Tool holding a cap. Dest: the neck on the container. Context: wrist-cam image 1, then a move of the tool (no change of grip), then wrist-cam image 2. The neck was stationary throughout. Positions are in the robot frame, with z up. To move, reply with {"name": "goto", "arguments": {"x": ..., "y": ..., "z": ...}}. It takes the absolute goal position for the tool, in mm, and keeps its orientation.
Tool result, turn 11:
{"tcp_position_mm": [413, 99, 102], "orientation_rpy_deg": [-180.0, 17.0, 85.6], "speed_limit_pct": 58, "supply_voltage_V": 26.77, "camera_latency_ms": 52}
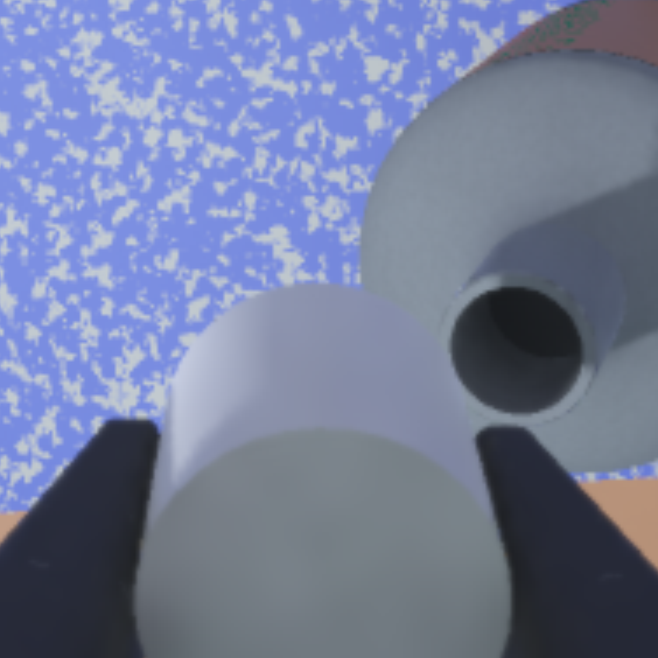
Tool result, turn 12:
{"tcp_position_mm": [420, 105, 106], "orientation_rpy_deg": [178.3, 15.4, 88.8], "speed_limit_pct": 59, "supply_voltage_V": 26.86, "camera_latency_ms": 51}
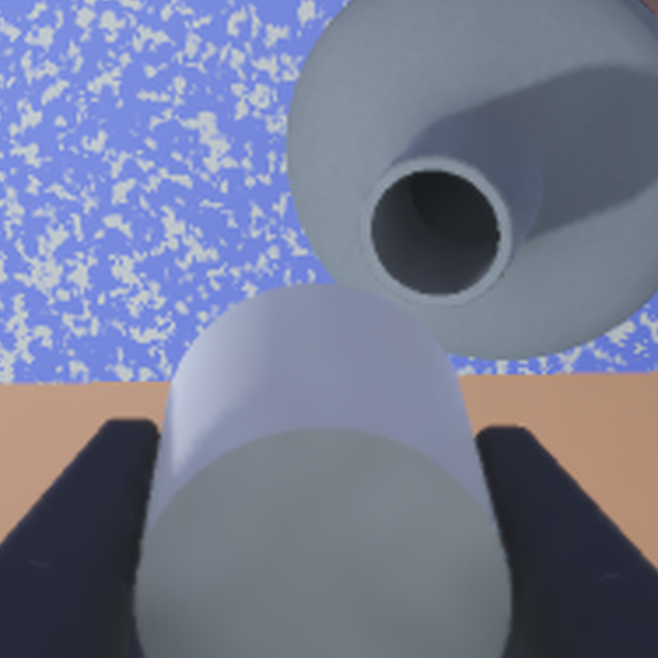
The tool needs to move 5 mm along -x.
{"name": "goto", "arguments": {"x": 415, "y": 105, "z": 106}}
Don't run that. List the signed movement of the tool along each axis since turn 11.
[7, 6, 4]
